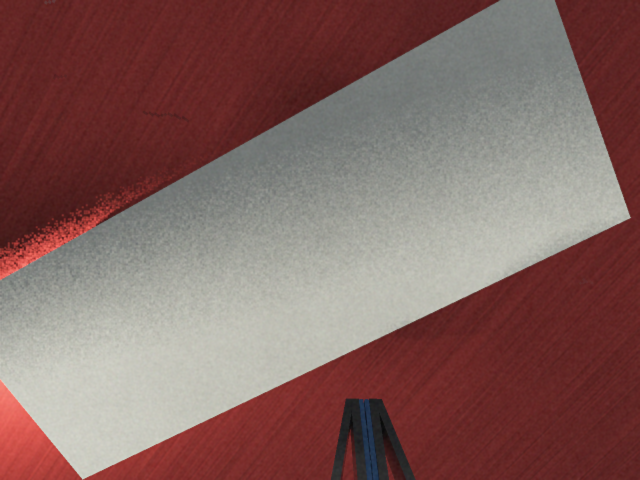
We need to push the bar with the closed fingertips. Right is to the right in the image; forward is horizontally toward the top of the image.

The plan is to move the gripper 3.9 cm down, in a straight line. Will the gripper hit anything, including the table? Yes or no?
Yes
